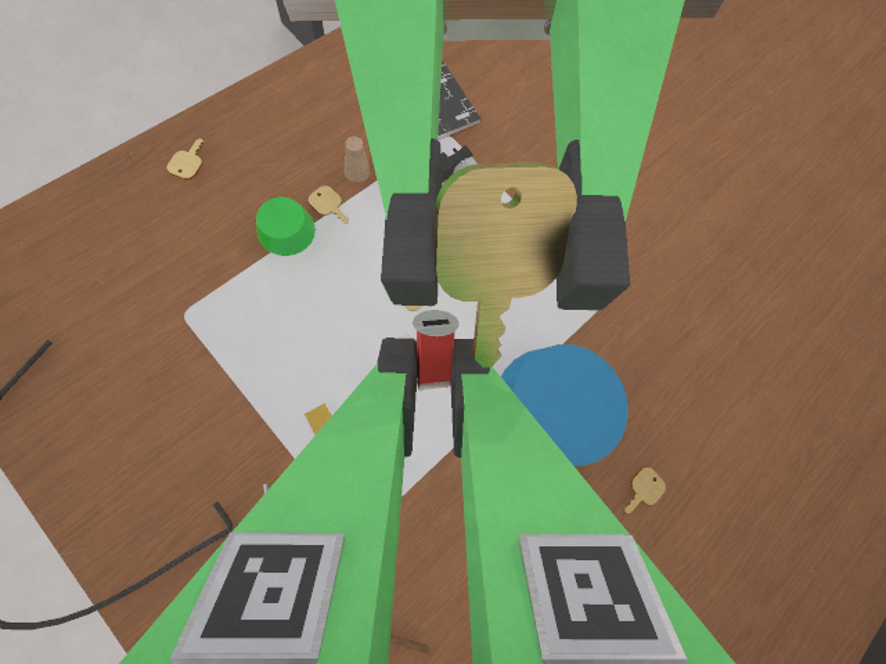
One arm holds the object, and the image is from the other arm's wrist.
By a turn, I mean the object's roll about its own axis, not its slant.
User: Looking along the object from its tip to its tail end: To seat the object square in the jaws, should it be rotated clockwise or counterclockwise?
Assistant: Counterclockwise

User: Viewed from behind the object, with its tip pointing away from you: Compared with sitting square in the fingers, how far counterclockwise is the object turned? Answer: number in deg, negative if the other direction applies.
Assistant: 16

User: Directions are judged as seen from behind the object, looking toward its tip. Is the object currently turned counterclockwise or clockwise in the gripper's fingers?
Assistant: Counterclockwise
